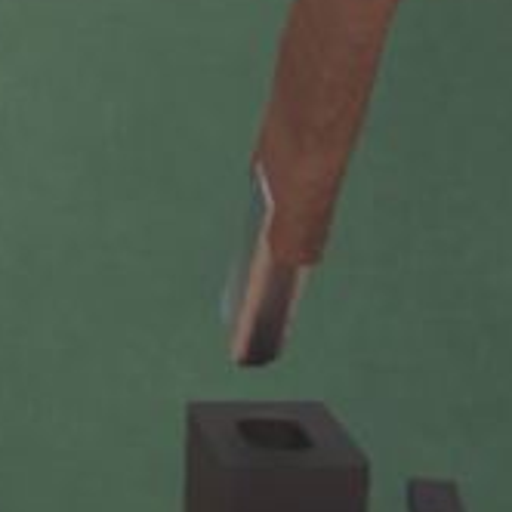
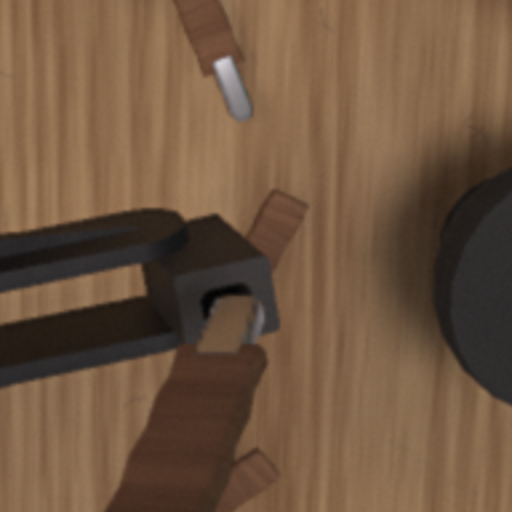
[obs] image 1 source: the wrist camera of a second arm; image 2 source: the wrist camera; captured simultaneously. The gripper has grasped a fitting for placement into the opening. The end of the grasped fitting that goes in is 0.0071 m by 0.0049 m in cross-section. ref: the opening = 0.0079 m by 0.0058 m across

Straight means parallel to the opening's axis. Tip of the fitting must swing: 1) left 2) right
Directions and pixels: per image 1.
2

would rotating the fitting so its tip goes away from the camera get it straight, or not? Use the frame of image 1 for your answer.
no

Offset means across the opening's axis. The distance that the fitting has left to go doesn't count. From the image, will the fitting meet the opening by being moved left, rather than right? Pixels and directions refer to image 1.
No
